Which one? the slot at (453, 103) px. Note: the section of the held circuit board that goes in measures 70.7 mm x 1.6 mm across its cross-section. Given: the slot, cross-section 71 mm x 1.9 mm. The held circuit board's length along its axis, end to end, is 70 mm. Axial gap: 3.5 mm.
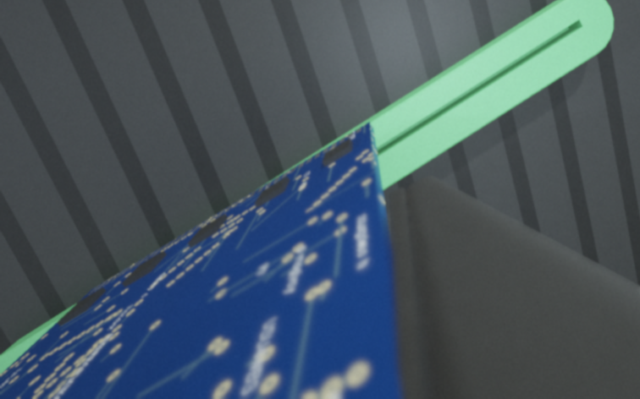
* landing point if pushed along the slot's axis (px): [235, 203]
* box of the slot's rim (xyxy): [325, 21, 578, 187]
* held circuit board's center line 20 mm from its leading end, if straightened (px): [199, 249]
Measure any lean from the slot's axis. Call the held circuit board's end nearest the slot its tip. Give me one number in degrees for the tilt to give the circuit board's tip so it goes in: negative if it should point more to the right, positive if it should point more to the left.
+2°
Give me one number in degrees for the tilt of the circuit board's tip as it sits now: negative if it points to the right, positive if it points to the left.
-2°
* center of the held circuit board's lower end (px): [231, 208]
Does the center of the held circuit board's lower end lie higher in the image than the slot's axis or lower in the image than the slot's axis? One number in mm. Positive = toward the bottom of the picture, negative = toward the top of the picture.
+21.7
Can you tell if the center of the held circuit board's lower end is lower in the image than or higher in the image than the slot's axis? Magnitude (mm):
lower, 21.7 mm
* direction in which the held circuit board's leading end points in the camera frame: [-0.11, -0.25, 0.96]
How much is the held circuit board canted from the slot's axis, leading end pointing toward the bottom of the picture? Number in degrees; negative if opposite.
-4
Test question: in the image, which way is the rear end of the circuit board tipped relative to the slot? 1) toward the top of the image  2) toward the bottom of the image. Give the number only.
2
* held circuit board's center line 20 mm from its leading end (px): [195, 256]
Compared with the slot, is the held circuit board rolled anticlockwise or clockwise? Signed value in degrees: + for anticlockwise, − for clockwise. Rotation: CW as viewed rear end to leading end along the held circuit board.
-1
